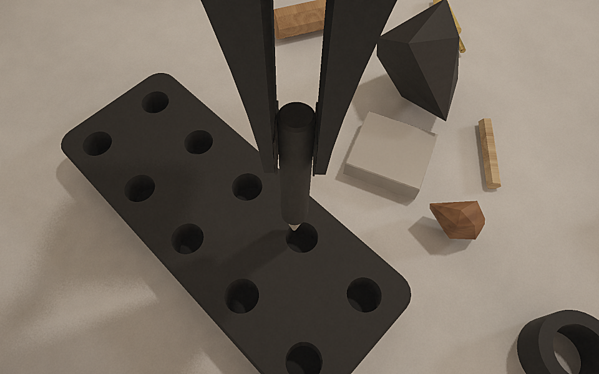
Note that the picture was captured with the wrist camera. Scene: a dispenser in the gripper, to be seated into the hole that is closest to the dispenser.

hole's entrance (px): (301, 237)
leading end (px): (294, 228)
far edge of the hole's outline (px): (301, 222)
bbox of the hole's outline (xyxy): [285, 222, 318, 252]
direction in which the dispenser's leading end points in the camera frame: [-0.01, 0.49, 0.87]
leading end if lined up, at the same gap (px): (301, 235)
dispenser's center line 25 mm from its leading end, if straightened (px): (293, 208)
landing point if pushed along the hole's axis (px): (294, 230)

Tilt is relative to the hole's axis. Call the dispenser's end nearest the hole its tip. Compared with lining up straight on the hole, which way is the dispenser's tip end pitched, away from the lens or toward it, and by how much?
Toward the lens, 2.4°

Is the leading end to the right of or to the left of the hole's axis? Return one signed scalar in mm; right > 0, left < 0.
-4

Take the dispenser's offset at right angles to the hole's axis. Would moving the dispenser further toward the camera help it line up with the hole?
Yes

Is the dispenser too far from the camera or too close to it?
Too far from the camera, by 4 mm.

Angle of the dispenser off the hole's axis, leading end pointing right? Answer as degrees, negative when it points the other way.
-1.3
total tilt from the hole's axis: 2.7°
